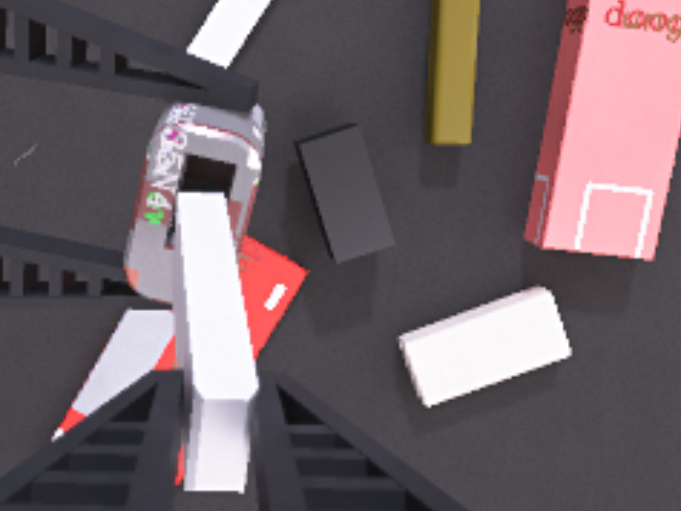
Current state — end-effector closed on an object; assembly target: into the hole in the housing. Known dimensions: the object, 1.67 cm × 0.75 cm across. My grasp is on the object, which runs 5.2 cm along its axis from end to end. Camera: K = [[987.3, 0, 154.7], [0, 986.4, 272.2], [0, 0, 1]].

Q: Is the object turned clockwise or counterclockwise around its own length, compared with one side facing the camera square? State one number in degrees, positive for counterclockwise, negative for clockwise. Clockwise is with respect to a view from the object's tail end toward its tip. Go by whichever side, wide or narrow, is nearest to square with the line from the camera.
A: -10

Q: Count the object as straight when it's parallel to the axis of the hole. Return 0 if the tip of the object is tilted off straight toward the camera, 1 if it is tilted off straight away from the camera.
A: 0

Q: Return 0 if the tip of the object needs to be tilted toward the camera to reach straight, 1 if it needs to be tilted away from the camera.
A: 1

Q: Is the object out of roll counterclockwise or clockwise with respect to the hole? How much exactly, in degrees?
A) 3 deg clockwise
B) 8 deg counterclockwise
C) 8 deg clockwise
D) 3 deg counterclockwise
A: B

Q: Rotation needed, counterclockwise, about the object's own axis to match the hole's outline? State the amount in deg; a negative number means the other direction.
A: -8

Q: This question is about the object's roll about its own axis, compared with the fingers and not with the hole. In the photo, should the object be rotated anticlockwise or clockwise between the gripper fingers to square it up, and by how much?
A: It should be rotated 5° anticlockwise between the fingers.

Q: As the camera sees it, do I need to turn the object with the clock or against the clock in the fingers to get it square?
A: against

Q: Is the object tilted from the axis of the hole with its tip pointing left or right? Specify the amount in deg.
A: 10 deg left

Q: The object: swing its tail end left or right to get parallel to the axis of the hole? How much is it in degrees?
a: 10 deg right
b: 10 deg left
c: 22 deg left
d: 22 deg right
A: b

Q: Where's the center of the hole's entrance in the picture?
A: (199, 207)

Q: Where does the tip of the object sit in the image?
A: (196, 235)

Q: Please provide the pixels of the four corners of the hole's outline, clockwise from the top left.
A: (184, 152), (237, 164), (214, 260), (163, 248)

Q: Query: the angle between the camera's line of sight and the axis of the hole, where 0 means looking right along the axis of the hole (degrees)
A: 23

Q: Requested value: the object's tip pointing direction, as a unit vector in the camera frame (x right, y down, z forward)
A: [-0.02, -0.52, 0.85]

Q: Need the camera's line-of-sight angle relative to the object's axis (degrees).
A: 29

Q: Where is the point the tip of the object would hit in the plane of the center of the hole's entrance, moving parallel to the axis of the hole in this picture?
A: (201, 212)
